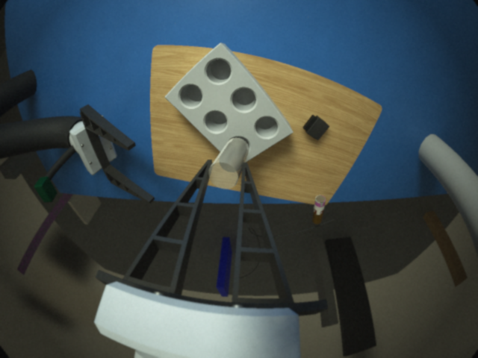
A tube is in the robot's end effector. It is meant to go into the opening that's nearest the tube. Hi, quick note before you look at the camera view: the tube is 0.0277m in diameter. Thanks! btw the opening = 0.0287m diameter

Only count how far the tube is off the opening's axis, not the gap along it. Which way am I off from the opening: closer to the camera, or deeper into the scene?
Closer to the camera.
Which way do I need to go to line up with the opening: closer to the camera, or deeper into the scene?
Deeper into the scene.
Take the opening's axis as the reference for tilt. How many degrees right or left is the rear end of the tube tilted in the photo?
9° left.
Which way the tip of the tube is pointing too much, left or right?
It points too much to the right.
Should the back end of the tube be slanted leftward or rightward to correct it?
It should be slanted rightward.
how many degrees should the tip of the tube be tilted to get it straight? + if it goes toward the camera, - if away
+5°
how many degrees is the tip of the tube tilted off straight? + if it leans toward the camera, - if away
-5°
